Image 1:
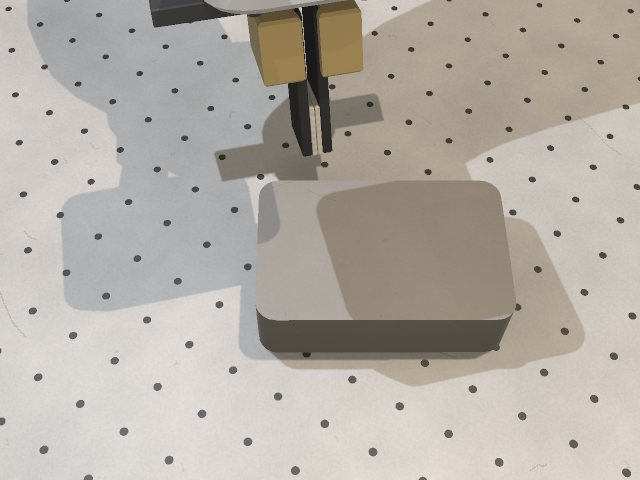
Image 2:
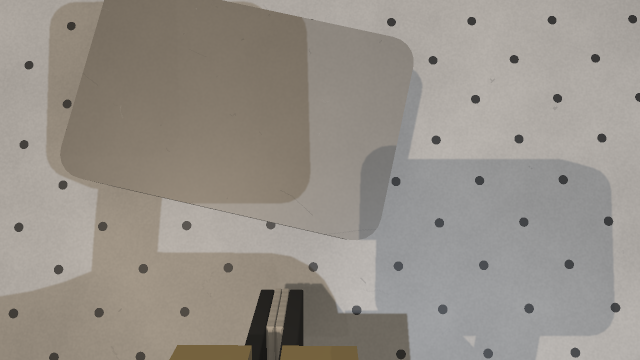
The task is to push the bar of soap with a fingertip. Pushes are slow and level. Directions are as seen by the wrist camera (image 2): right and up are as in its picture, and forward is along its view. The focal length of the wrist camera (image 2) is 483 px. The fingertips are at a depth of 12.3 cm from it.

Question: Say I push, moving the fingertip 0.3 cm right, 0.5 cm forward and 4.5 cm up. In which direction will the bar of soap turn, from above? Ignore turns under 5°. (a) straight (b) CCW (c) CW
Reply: b
